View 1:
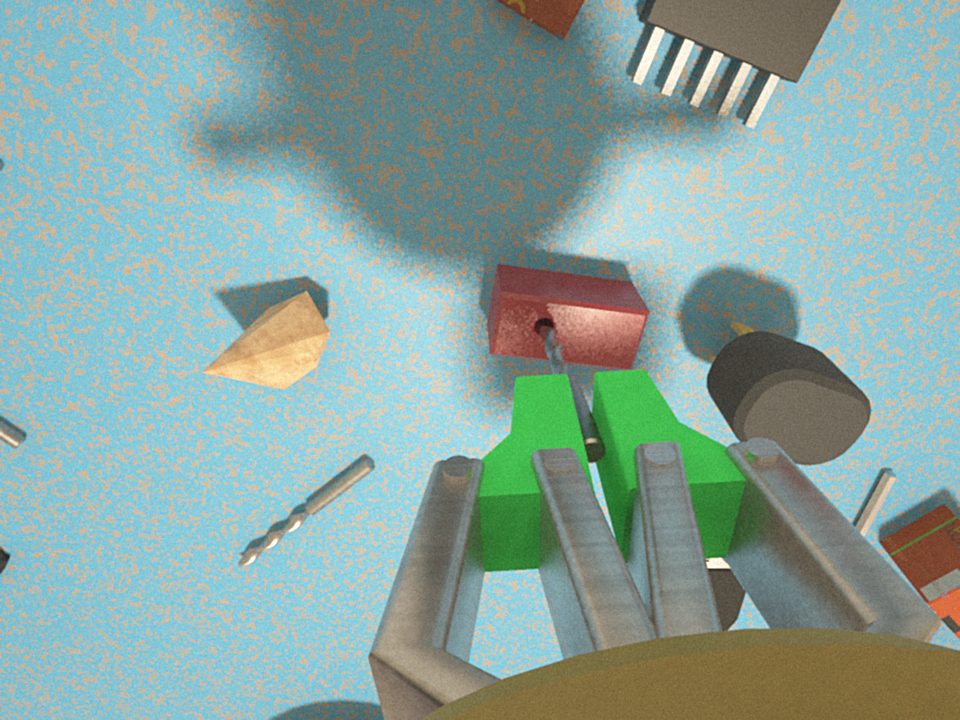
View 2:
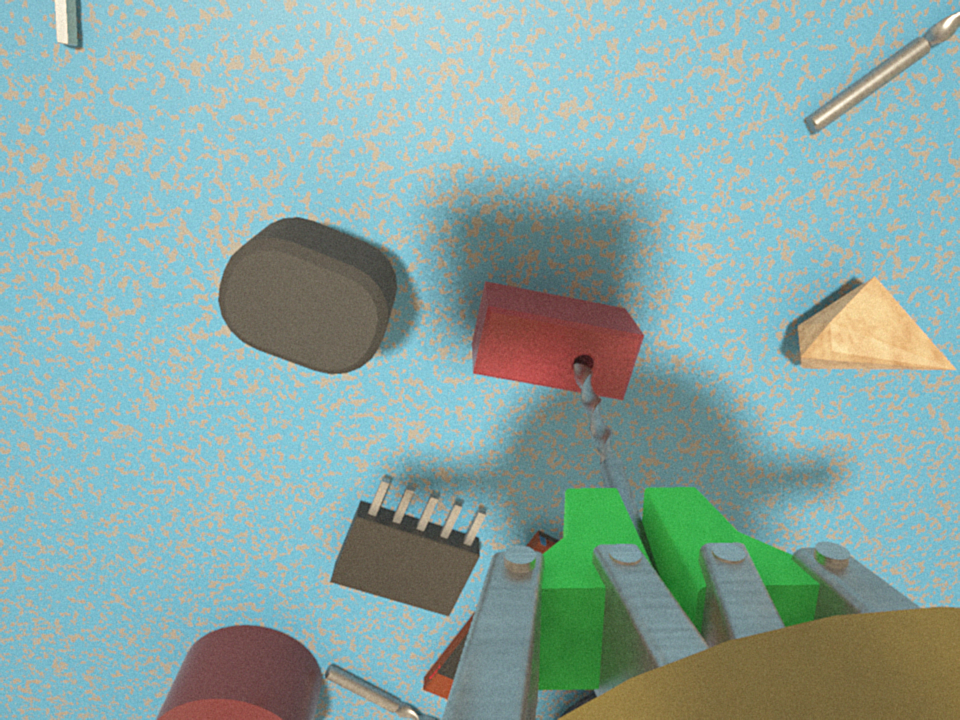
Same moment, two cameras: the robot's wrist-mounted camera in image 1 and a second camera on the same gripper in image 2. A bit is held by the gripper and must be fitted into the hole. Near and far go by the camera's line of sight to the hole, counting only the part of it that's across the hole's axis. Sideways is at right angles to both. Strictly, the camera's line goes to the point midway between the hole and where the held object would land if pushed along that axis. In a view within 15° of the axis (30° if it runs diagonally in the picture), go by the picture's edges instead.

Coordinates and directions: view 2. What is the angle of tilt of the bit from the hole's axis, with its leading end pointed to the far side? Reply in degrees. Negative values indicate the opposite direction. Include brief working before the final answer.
Leading end at (581, 368)
30 mm back along its center line: (604, 443)
If it were straight, that would be at (605, 426)
The difference has a component of 15.7 px to the far side
At about 4.03 px/mm, that's 15.7 / 4.03 = 3.9 mm
Its back end leans asin(3.9 / 30) = 7° that way, so its leading end points to the near side
So: -7
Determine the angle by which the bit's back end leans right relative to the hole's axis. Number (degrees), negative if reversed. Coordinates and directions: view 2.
-3
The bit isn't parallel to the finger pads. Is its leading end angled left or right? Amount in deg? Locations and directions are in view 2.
0°
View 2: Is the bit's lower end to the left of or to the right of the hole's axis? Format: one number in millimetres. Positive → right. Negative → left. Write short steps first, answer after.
Leading end at (581, 368), hole at (584, 364)
Gap along the axis ≈ 1.9 mm
Pushed straight in, it lands at (580, 365)
Its miss has a component of 3.3 px left
Scale that way ≈ 3.94 px/mm
Offset = 3.3 / 3.94 = 0.8 mm
So: -0.8
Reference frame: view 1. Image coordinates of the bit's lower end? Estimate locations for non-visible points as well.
(548, 330)
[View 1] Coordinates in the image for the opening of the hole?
(544, 327)
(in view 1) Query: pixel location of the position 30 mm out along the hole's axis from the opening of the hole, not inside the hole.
(558, 384)
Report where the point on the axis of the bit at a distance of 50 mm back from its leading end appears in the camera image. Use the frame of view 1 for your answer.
(576, 409)
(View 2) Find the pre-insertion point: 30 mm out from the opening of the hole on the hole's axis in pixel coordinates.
(608, 421)
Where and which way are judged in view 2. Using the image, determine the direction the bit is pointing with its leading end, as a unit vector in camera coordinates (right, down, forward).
[-0.03, -0.53, 0.85]
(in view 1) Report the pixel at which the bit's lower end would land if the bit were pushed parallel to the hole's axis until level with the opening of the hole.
(547, 327)
